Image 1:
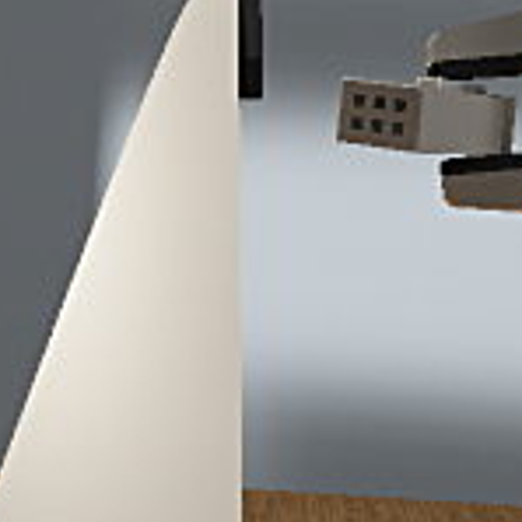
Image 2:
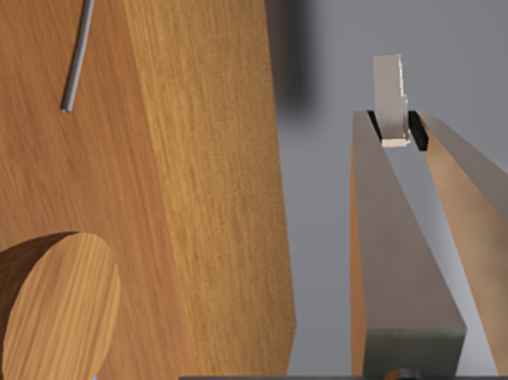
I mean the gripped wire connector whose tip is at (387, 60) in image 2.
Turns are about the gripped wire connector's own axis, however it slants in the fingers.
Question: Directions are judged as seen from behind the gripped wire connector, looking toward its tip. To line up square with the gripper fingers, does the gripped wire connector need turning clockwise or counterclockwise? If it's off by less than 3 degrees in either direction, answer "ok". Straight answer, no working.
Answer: clockwise
